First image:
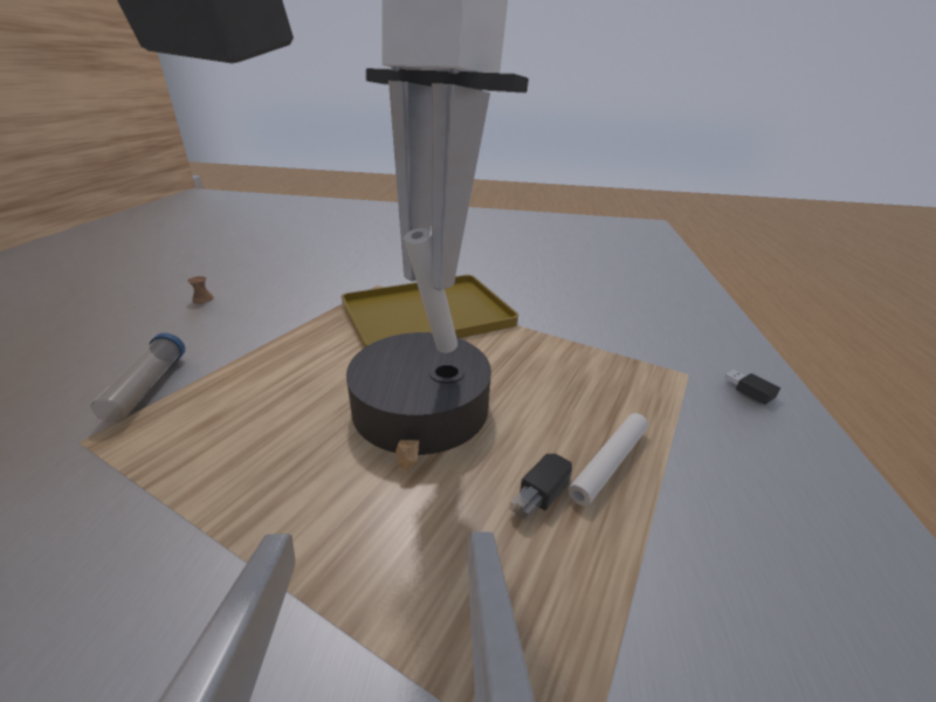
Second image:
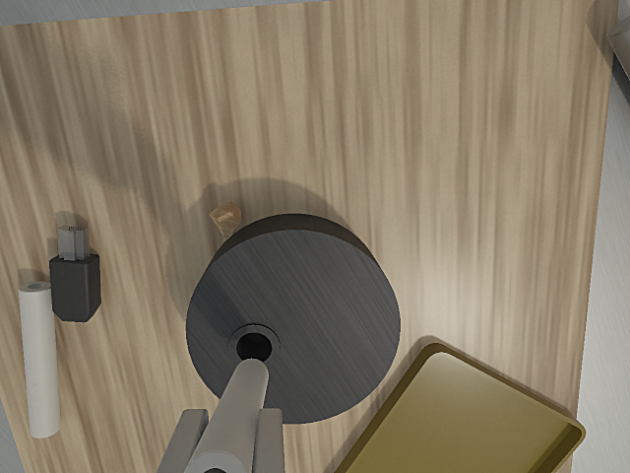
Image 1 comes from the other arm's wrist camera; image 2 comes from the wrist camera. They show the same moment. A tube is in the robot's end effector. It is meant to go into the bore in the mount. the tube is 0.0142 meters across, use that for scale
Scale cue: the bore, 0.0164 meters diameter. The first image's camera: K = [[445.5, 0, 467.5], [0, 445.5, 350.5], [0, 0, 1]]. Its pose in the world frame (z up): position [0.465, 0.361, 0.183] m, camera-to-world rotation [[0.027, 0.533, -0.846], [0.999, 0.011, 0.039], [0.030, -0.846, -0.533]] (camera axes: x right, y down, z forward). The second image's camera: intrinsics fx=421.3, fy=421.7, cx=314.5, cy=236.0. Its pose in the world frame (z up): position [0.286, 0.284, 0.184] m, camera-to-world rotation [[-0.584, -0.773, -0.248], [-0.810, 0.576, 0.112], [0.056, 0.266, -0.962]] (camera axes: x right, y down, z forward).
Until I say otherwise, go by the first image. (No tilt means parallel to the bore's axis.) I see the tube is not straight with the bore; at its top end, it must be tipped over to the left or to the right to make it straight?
It must be tipped to the right.
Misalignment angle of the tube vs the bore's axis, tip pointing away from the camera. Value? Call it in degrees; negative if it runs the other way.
15
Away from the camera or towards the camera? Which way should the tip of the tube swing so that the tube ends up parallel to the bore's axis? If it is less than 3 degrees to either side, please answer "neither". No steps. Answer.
towards
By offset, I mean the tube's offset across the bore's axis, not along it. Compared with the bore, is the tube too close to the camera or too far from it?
Too far
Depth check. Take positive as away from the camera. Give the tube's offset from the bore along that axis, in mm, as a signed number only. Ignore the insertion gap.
+0.8
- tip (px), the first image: (447,345)
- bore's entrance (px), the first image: (446,371)
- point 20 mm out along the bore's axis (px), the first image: (447,346)
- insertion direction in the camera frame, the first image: [-0.03, 0.85, 0.53]
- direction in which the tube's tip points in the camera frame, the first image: [0.15, 0.67, 0.73]
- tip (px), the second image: (251,375)
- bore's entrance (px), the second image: (254,348)
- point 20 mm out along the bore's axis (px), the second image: (250,373)
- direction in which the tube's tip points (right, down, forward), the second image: [-0.06, 0.05, 1.00]
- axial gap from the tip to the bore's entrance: 20.7 mm
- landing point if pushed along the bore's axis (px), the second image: (255,349)
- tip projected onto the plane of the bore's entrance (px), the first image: (446,370)
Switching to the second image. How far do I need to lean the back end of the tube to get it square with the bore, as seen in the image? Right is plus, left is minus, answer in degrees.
3°
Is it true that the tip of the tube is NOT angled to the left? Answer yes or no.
yes
